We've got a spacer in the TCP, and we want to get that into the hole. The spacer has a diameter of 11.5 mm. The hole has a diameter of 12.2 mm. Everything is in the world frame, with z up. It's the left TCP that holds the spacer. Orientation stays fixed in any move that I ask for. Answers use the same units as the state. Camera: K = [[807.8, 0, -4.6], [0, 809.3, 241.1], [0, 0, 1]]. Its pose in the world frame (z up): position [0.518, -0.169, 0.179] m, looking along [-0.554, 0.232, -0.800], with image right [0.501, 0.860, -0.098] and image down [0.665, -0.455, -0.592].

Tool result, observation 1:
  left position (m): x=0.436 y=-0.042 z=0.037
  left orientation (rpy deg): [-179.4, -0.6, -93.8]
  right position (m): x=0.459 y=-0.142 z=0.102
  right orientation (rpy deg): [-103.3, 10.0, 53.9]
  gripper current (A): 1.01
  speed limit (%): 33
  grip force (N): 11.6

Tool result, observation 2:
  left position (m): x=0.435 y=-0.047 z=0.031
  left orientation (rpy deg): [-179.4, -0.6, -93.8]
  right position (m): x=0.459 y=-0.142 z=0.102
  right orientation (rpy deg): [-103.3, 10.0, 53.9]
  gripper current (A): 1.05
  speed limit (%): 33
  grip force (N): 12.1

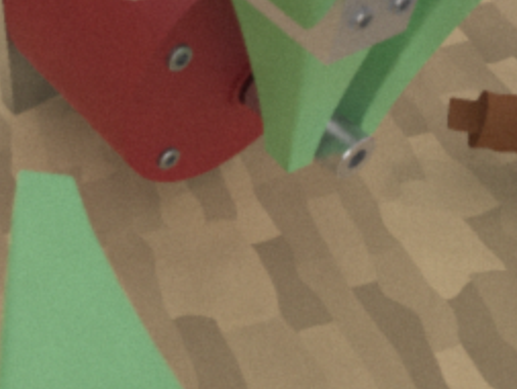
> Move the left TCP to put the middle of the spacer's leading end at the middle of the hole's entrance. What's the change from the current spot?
x=-0.002 y=0.000 z=0.000

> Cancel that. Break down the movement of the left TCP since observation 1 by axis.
x=-0.001 y=-0.005 z=-0.006

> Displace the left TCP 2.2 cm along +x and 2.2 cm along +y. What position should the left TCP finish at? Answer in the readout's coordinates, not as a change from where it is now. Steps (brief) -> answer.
Now at x=0.435 y=-0.047 z=0.031
Move by x=0.022 y=0.022 z=0.000
x: 0.435 + 0.022 = 0.457
y: -0.047 + 0.022 = -0.025
z: 0.031 + 0.000 = 0.031
Answer: x=0.457 y=-0.025 z=0.031
